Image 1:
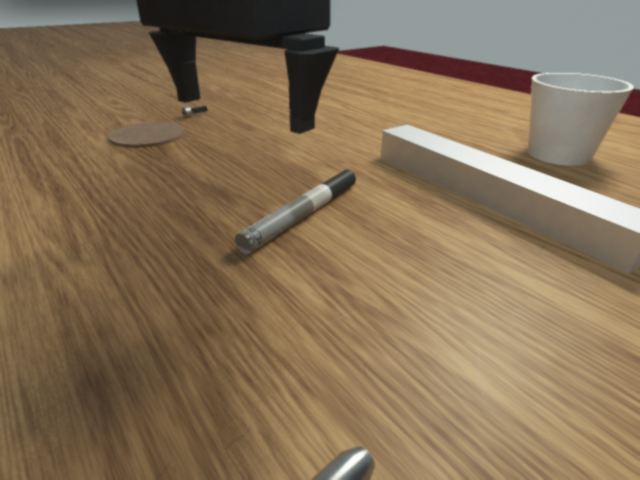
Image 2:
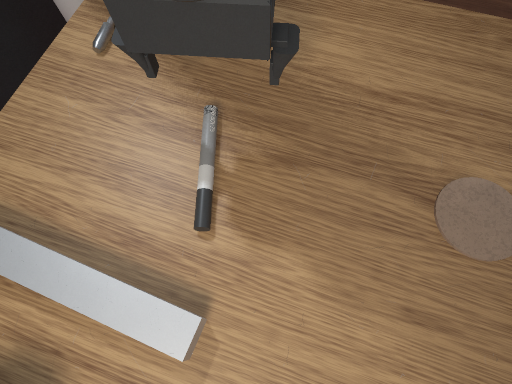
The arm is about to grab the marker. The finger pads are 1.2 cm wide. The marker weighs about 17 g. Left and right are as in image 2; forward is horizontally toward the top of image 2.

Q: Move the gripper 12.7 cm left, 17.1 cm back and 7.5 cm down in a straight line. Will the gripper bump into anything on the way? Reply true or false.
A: true
